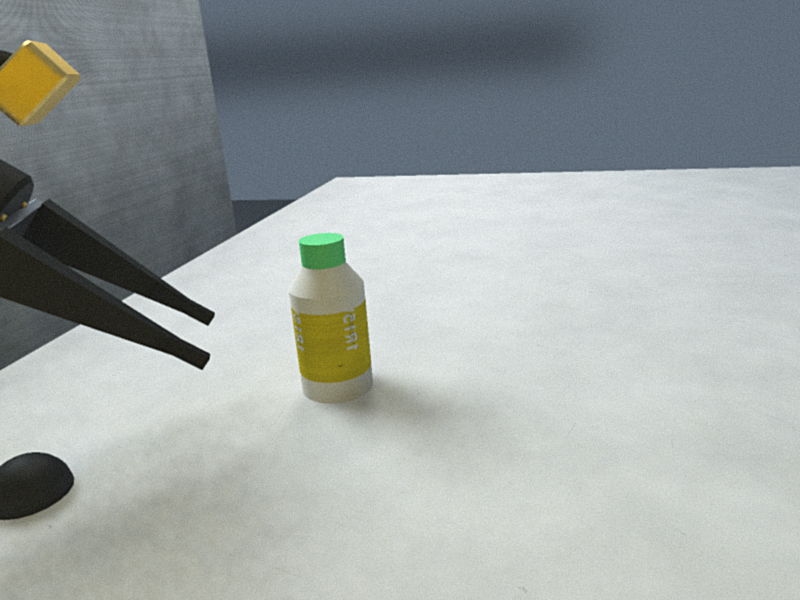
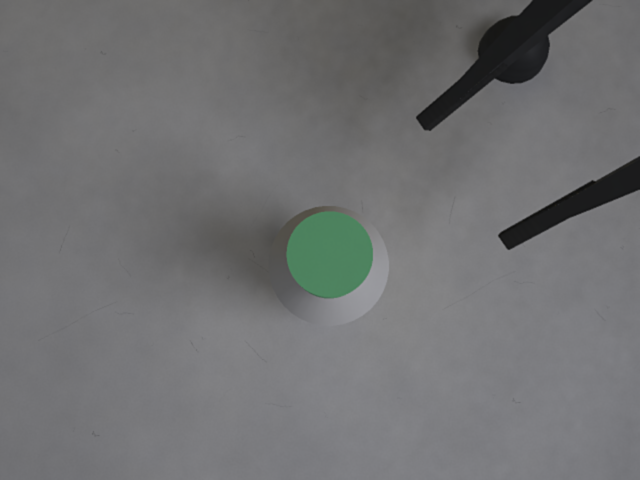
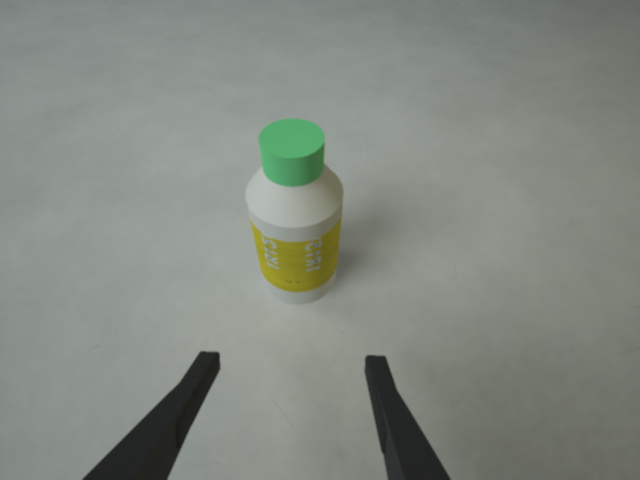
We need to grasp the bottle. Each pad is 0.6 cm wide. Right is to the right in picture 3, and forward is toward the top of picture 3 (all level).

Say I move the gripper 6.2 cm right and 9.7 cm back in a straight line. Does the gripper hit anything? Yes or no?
No
